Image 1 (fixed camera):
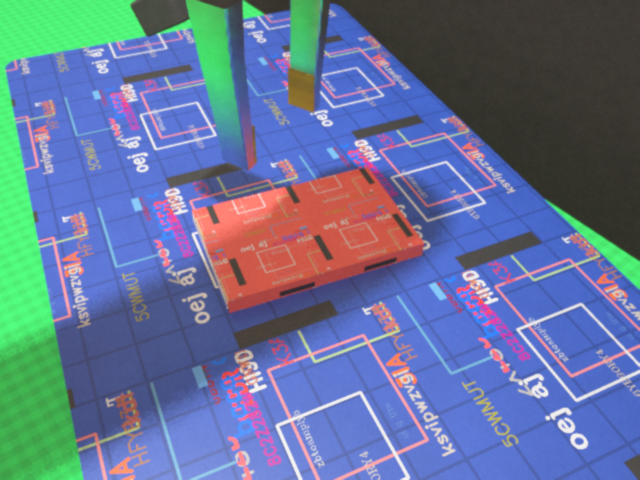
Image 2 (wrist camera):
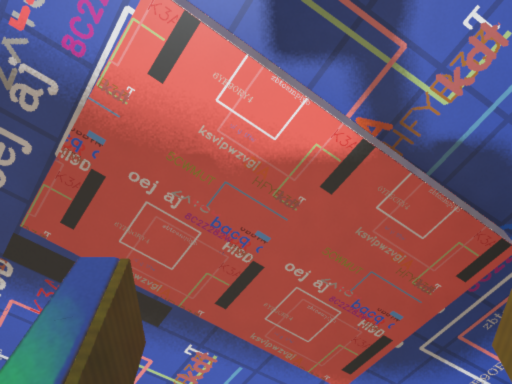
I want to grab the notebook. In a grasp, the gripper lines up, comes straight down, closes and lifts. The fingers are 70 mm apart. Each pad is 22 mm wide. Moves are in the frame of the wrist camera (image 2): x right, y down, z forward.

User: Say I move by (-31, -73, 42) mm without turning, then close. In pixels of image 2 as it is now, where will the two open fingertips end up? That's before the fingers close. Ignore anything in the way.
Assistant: (70, 11) and (314, 9)

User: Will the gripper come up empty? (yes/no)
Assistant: yes
